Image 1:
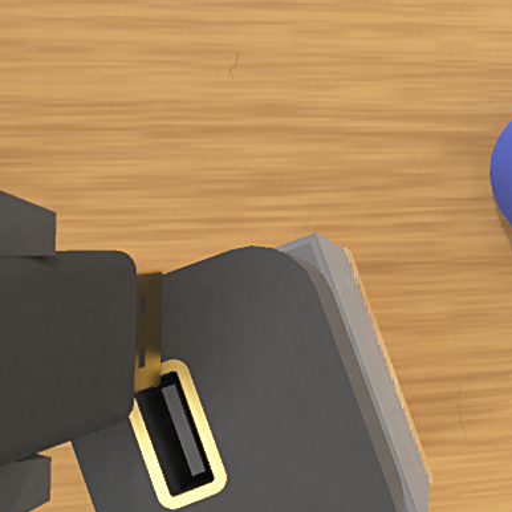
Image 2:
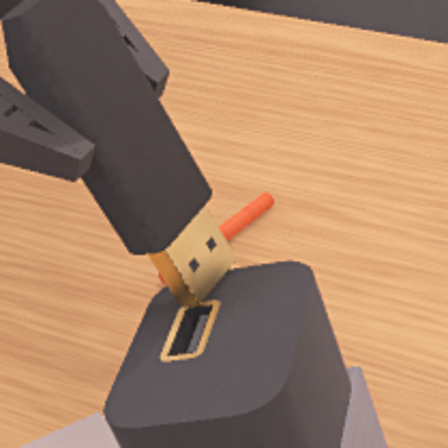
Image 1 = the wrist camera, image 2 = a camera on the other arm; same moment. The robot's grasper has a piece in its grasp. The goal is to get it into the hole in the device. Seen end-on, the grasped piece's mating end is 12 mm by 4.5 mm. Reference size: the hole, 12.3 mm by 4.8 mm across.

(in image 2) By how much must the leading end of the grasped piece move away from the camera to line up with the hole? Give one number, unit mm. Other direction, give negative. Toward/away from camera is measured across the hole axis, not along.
-10.1
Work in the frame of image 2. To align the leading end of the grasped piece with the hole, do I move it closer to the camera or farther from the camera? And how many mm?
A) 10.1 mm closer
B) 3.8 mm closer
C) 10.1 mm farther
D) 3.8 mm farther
A
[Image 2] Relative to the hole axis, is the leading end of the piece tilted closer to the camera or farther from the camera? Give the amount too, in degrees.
4° closer
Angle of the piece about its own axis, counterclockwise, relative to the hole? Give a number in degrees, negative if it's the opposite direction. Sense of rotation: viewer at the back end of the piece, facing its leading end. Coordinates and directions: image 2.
-21
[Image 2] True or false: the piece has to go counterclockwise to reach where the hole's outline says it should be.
True.
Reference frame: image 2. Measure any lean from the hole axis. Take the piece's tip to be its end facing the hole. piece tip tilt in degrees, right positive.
9
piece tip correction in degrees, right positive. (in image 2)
-9
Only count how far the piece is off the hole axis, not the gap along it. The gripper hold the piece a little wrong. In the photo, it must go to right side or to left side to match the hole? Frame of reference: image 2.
Left side
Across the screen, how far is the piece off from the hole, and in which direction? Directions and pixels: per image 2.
5.6 mm to the right
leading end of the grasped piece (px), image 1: (140, 327)
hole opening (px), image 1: (173, 433)
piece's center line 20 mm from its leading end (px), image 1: (61, 343)
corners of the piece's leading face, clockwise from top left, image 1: (120, 269), (163, 269), (161, 385), (117, 385)
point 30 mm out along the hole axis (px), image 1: (109, 463)
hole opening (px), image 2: (190, 330)
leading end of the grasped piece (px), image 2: (209, 282)
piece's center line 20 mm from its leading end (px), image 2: (147, 182)
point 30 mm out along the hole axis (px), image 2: (119, 164)
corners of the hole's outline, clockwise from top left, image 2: (186, 308), (214, 304), (196, 353), (166, 357)
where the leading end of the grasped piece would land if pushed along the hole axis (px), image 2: (211, 286)
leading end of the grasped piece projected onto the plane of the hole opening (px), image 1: (142, 327)
